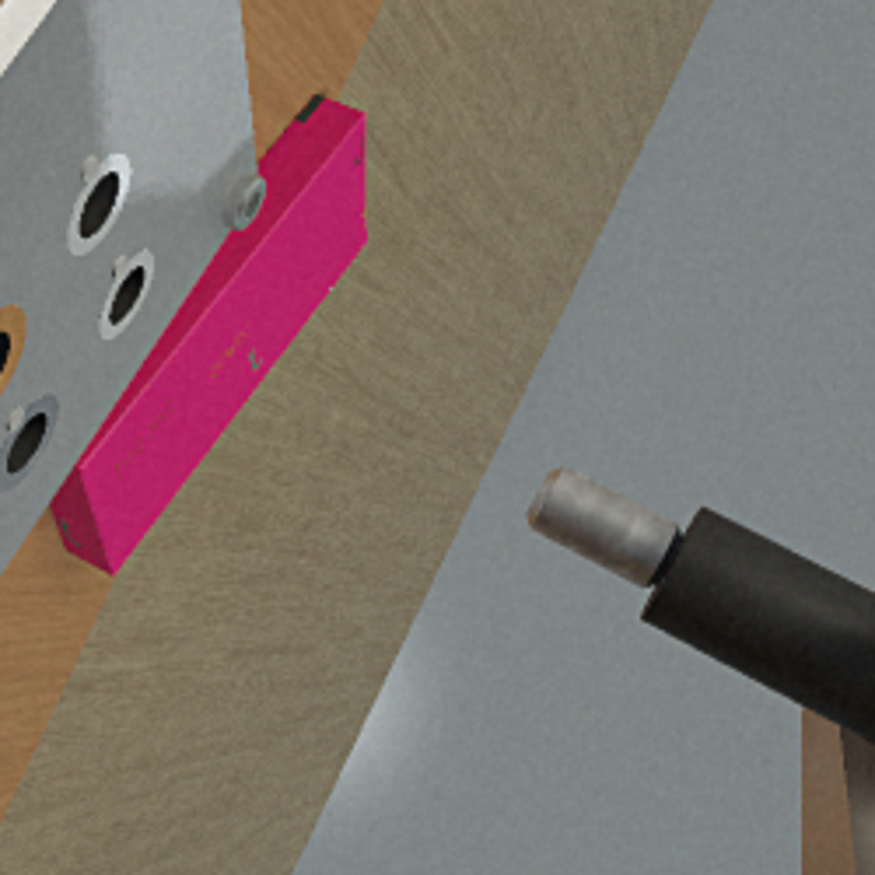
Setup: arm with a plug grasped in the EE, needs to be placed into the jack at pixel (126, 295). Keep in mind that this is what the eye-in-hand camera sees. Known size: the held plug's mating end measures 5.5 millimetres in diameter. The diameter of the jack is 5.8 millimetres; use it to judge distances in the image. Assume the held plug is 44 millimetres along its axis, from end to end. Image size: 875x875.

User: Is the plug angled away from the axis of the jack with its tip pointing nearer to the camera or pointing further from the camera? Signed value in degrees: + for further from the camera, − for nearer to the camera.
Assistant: 0
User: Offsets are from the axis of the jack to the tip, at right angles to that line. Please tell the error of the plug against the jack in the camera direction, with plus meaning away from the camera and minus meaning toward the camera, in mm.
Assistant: -9.2 mm
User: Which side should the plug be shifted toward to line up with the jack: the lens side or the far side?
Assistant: the far side
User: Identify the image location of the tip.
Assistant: (538, 493)
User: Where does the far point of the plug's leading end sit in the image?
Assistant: (539, 493)
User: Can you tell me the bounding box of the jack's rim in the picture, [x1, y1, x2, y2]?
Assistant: [108, 266, 144, 324]
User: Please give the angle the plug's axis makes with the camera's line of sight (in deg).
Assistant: 87
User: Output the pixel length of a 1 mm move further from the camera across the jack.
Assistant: 3.8
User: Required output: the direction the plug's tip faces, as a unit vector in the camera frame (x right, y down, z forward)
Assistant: [-0.85, -0.46, 0.24]
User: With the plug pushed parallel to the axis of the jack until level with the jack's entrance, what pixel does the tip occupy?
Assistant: (100, 262)
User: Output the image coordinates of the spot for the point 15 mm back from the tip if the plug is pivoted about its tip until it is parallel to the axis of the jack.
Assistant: (720, 589)
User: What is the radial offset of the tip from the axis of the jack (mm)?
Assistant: 9.3
